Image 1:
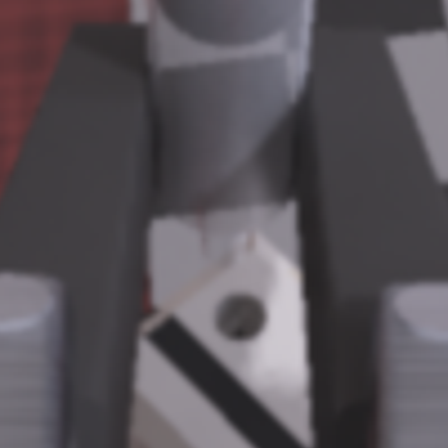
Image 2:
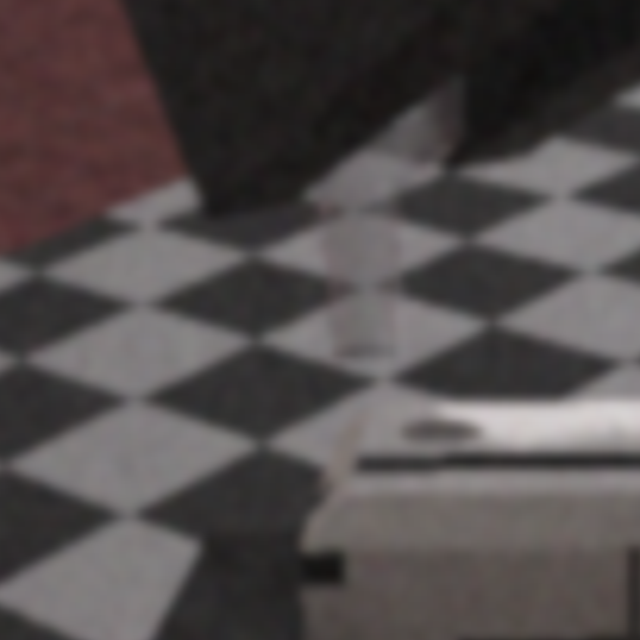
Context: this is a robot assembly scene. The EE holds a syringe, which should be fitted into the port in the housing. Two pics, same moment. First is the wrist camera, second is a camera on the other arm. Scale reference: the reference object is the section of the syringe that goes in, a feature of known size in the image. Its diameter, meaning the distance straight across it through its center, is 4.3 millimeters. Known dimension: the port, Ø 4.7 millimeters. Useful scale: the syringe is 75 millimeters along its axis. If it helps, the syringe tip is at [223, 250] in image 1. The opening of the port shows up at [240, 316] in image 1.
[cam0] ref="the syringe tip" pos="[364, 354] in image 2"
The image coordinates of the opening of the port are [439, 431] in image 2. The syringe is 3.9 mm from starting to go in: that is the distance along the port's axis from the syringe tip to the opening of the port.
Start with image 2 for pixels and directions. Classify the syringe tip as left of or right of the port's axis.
Left

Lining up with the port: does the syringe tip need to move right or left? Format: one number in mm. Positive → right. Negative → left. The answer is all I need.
4.0

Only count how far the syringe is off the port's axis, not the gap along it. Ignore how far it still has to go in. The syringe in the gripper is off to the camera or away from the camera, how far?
Away from the camera, 2.0 mm.
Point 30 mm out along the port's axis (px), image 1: [248, 115]
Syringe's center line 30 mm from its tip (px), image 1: [228, 31]
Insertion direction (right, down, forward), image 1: [-0.08, 0.60, 0.80]
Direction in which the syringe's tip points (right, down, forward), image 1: [-0.08, 0.60, 0.80]
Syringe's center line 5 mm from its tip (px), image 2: [361, 265]
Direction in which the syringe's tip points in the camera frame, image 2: [-0.01, 0.94, 0.33]
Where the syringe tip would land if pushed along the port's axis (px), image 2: [366, 423]
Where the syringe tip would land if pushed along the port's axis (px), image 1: [223, 272]
